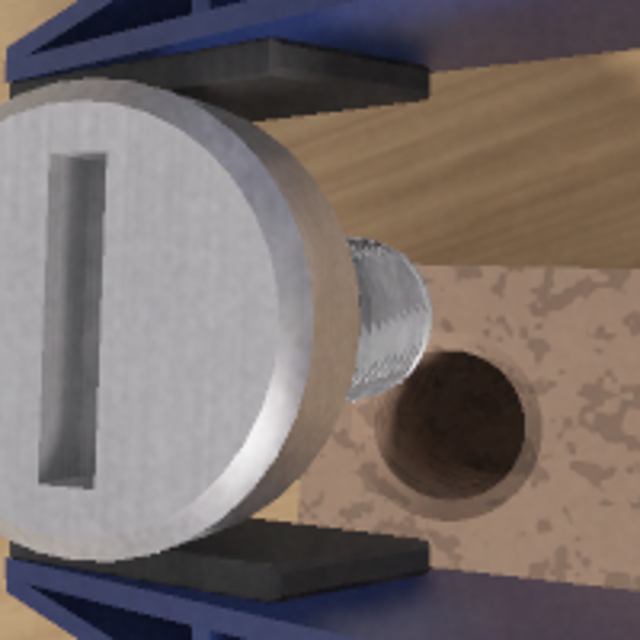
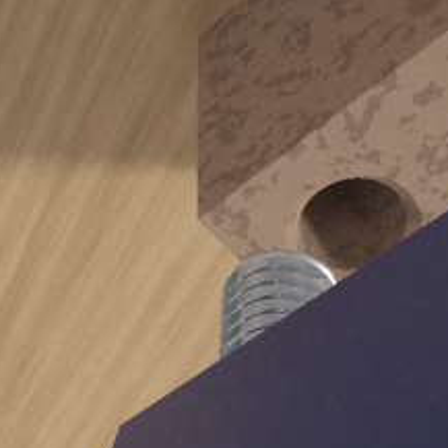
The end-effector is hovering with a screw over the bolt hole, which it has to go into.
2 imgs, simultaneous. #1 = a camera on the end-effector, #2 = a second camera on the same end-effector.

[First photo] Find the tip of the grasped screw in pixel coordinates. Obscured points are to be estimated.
[354, 317]
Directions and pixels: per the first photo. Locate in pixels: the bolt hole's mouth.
[444, 426]
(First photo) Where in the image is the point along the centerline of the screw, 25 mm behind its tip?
[265, 318]
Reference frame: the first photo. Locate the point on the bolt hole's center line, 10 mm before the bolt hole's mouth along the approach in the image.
[427, 432]
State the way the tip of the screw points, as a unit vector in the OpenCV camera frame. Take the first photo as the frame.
[0.43, 0.00, 0.90]
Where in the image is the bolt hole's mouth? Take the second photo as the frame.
[353, 234]
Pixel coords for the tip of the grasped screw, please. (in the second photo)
[280, 293]
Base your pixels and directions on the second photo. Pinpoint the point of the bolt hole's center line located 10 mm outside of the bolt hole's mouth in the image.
[359, 279]
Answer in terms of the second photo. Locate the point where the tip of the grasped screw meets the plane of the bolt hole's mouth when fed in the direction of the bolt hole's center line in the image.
[275, 207]
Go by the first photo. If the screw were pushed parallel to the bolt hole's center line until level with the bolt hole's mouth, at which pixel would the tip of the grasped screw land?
[394, 318]
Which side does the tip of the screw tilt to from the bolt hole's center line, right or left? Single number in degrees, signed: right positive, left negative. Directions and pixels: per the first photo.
4
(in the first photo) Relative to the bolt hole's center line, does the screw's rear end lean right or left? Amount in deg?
4° left
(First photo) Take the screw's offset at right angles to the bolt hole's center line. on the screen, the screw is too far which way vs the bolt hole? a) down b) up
b
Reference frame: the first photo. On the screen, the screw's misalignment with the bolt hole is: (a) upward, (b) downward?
(a) upward
